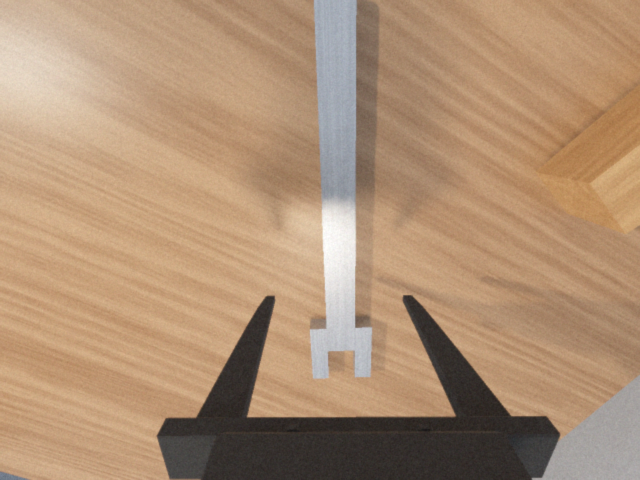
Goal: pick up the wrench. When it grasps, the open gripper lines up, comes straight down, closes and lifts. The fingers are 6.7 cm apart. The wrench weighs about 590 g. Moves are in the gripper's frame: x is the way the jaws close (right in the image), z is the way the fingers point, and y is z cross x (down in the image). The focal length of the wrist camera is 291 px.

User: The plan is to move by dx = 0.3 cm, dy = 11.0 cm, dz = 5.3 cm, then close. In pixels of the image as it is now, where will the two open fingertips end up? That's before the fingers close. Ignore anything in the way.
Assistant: (295, 376) and (376, 376)

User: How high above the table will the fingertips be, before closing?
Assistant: 0.6 cm

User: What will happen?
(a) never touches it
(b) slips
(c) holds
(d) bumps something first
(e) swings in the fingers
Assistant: a
